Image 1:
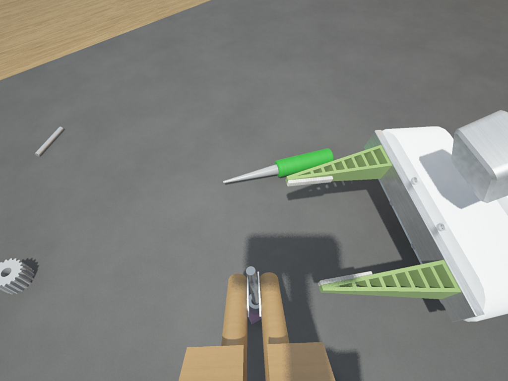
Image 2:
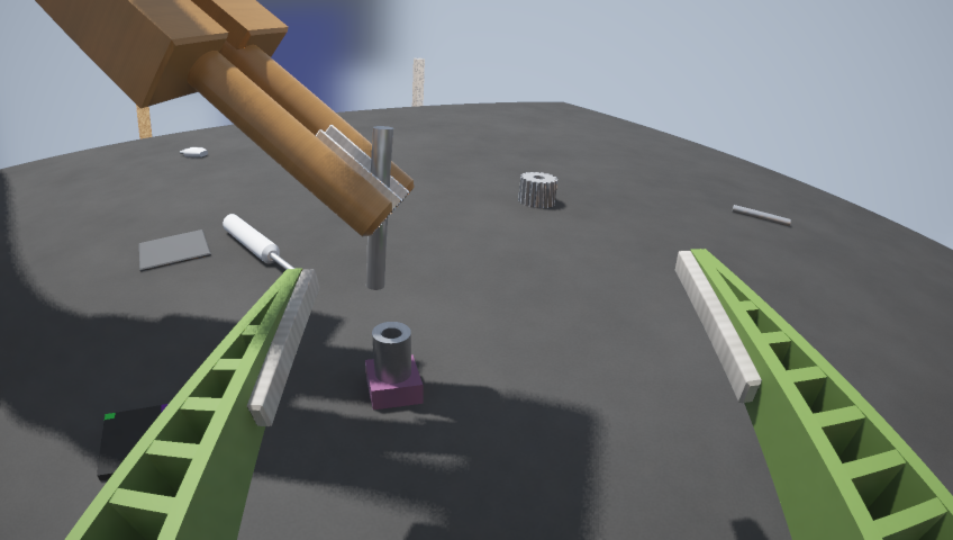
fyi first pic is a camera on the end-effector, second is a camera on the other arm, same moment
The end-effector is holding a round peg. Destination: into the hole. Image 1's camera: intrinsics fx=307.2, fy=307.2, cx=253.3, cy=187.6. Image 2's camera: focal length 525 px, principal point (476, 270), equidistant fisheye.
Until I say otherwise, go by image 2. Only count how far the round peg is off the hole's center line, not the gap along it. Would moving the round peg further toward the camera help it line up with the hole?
Yes

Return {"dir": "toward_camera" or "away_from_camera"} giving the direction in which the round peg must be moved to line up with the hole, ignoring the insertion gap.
{"dir": "toward_camera"}

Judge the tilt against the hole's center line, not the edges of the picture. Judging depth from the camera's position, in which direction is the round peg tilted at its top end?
Away from the camera's position

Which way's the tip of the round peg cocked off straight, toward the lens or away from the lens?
Toward

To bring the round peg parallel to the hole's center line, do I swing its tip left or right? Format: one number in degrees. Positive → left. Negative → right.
-3.6

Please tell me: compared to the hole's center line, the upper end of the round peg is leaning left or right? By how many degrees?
Right, 3.6°

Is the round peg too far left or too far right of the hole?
left

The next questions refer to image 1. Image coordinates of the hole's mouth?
(255, 300)

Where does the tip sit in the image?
(256, 299)

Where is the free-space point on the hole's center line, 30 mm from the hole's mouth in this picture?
(255, 283)

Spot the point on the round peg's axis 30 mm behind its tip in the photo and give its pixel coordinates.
(252, 278)

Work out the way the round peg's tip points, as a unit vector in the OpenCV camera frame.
[0.08, 0.64, 0.76]

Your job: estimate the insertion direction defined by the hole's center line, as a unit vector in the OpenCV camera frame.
[0.01, 0.61, 0.79]

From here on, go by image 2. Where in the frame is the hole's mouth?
(391, 332)

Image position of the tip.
(375, 285)

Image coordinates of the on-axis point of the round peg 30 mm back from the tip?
(380, 169)

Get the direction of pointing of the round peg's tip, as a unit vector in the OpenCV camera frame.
[-0.11, 0.91, 0.40]

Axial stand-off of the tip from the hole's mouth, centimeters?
1.4 cm

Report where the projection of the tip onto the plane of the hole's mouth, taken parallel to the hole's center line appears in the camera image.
(377, 330)

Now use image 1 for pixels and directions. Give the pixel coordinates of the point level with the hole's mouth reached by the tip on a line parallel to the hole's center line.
(256, 306)
